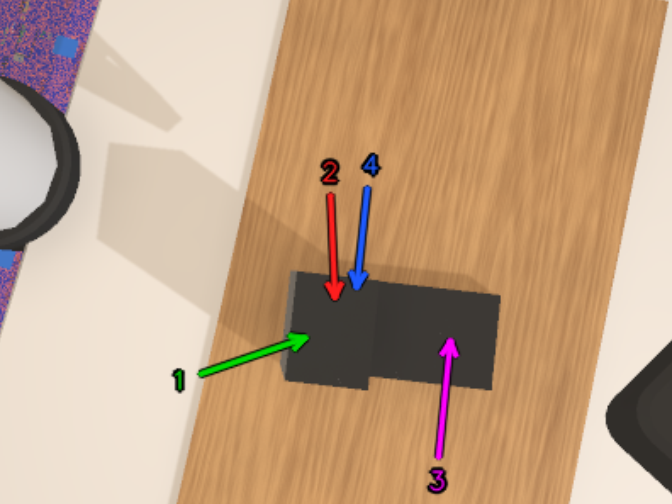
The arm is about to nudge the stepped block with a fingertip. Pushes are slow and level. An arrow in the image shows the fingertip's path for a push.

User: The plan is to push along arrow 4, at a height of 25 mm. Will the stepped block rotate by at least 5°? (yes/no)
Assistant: no
